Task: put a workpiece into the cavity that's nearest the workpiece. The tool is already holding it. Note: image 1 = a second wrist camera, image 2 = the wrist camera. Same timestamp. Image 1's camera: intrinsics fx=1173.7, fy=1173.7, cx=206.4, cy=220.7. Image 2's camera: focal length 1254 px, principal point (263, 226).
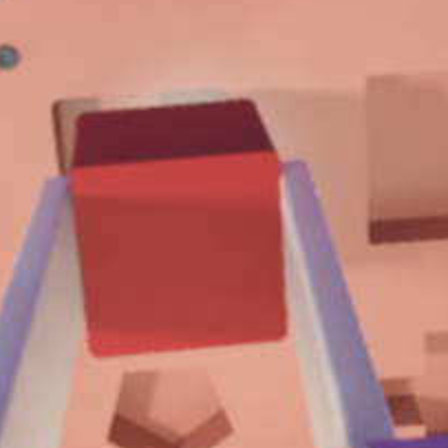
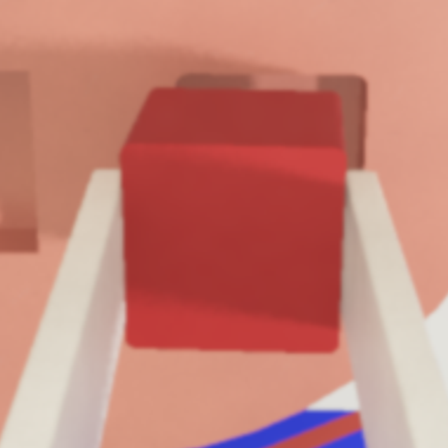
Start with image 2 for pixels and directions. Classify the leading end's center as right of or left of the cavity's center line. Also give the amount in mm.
left, 5.1 mm
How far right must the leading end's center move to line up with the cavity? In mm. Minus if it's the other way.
+5.1
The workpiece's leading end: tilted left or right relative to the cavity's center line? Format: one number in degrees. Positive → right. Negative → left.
+3
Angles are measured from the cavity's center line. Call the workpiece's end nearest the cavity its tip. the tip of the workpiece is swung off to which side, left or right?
right
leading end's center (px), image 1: (172, 190)
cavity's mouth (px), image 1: (147, 178)
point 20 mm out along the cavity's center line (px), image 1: (144, 213)
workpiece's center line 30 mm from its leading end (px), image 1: (180, 247)
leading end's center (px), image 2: (243, 181)
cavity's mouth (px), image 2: (270, 166)
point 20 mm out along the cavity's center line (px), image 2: (273, 201)
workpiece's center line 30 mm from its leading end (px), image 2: (233, 241)
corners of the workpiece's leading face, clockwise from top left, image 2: (147, 86), (341, 91), (335, 271), (150, 266)
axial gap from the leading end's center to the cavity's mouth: 8.7 mm
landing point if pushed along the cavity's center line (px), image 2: (243, 166)
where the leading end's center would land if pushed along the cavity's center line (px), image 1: (172, 176)
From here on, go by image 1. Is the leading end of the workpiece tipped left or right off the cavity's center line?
left
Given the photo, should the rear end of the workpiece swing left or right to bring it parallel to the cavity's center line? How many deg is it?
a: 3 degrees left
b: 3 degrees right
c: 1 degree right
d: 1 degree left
a
